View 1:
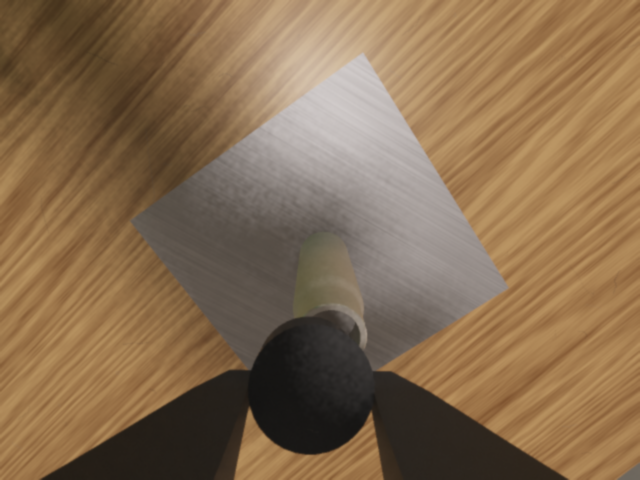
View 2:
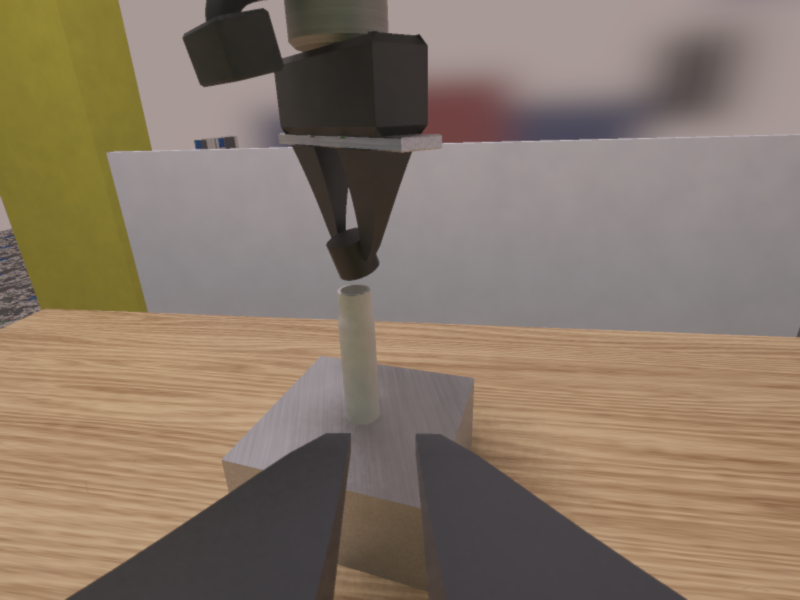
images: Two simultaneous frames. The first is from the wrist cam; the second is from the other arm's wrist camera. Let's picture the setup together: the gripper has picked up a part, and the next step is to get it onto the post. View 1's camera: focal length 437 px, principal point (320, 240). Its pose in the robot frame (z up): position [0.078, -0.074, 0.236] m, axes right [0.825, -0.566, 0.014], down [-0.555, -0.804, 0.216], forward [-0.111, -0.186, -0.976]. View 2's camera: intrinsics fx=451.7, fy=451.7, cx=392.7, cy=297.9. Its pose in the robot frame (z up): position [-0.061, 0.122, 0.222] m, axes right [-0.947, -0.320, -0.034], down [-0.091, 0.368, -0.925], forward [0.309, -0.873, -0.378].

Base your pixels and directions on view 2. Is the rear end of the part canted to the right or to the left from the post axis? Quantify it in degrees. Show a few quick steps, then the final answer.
Leading end at (359, 269)
20 mm back along its center line: (347, 240)
If it were straight, that would be at (357, 237)
The difference has a component of 9.8 px to the left
At about 1.7 px/mm, that's 9.8 / 1.7 = 5.8 mm
Its rear end leans asin(5.8 / 20) = 17° that way, so its leading end points to the right
Answer: Left, 17 degrees

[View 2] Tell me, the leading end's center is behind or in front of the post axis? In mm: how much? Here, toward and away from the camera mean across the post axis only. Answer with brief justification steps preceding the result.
View 2: leading end at (359, 269), post at (354, 289)
View 1: leading end at (308, 367), post at (331, 337)
Let g be the gap along the axis, d the offset away from view 2's camera, and s the offset to the right in view 2
s ≈ 4.4 mm
In view 2 it looks 12.0 mm out along the axis: 0.93 g + 0.36 d = 12.0
In view 1 it looks -6.4 mm across the axis (right is positive): 0.81 d - 0.59 s = -6.4
Solving: g = 14.7 mm, d = -4.7 mm
Answer: In front, 4.7 mm

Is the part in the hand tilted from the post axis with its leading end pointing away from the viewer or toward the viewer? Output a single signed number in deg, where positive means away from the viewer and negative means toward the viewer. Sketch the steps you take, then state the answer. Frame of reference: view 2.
If it were straight, the part would be seen about 72° from end-on
It's seen about 65° from end-on
Its rear end leans 72 - 65 = 7° toward the viewer, so its leading end points away from the viewer
Answer: 7
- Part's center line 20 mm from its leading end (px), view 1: (311, 386)
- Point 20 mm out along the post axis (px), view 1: (334, 374)
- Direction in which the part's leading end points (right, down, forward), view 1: [-0.06, 0.10, 0.99]
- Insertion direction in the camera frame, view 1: [-0.01, -0.22, 0.98]
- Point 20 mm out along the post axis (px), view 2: (351, 259)
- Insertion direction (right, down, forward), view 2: [0.03, 0.93, 0.38]
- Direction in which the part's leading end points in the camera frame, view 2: [0.31, 0.81, 0.49]
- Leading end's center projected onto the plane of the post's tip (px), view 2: (361, 291)
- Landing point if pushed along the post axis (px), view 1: (308, 342)
